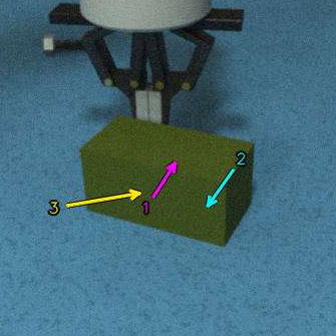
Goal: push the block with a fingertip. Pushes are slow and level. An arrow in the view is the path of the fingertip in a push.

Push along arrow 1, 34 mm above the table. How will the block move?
It slides, and turns counterclockwise by about 20° (seen from above).
